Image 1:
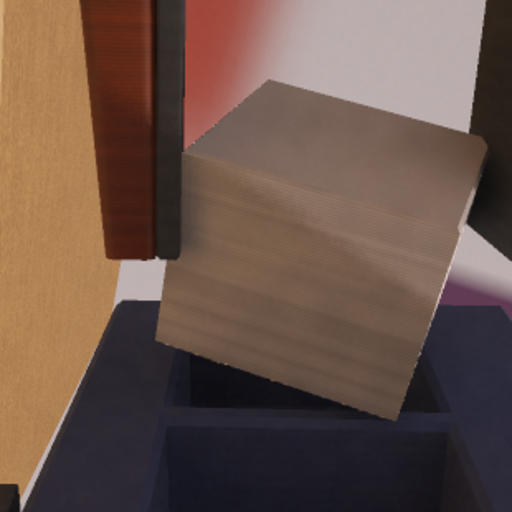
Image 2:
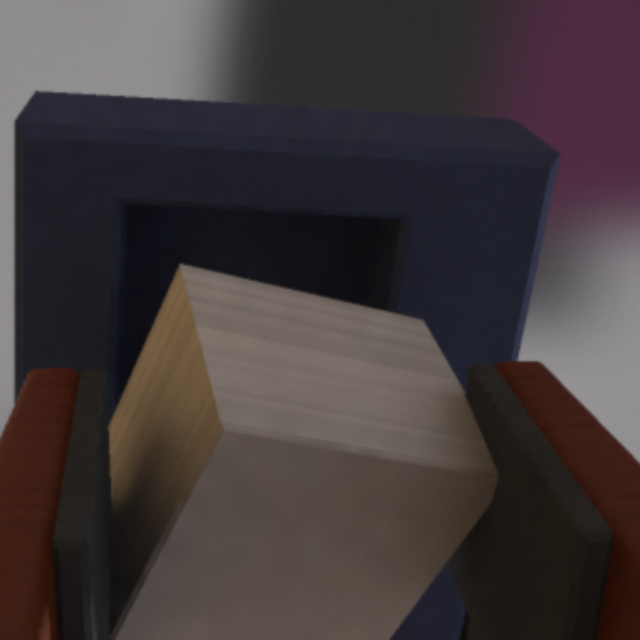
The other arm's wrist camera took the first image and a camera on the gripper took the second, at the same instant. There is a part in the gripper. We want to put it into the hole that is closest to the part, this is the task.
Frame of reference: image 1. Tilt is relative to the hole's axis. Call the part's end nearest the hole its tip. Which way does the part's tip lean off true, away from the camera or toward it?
Away
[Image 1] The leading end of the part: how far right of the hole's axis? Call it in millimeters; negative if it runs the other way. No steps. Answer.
0
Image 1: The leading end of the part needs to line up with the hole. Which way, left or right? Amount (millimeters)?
0 mm
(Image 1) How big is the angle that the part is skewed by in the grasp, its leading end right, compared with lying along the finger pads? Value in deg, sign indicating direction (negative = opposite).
-7.0
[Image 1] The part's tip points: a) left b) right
a
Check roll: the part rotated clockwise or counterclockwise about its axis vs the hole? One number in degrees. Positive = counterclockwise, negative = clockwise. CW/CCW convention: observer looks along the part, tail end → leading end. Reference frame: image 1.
-16.4
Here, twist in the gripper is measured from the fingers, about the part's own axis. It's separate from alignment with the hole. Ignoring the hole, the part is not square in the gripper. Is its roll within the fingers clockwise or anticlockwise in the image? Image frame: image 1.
Clockwise
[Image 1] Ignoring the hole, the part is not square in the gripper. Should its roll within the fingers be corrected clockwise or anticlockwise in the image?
Anticlockwise
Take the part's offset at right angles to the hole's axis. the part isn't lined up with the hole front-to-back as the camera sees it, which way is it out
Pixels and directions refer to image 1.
forward, toward the camera
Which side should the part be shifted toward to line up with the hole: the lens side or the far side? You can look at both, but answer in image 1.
the far side
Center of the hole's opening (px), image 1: x=300, y=357
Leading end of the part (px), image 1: x=305, y=324
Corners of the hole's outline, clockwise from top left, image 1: x=189, y=316, x=405, y=319, x=443, y=409, x=170, y=403
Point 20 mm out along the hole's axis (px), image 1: x=307, y=198
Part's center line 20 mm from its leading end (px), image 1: x=344, y=169
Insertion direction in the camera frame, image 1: [0.00, 0.91, 0.41]
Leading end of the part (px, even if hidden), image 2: x=253, y=390
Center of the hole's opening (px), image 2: x=250, y=339
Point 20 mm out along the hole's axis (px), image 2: x=263, y=435
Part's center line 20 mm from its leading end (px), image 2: x=297, y=536
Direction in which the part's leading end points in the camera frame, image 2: [-0.14, -0.55, 0.83]
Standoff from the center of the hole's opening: 6 mm
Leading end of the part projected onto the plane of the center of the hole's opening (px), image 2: x=250, y=366
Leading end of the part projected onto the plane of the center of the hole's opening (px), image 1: x=303, y=367
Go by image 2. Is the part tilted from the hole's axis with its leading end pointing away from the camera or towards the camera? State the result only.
Towards
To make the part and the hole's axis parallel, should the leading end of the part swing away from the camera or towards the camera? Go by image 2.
Away
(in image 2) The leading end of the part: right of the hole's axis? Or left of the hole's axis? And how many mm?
0 mm
